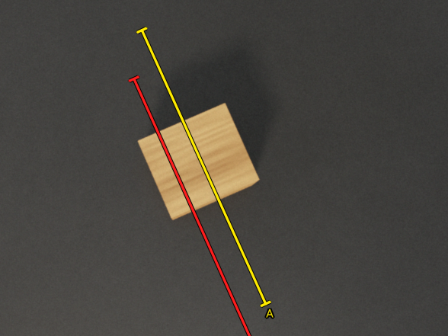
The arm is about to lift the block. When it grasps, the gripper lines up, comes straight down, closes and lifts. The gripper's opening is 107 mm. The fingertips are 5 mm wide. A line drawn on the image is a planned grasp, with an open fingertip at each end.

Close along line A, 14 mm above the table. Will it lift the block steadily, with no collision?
Yes.
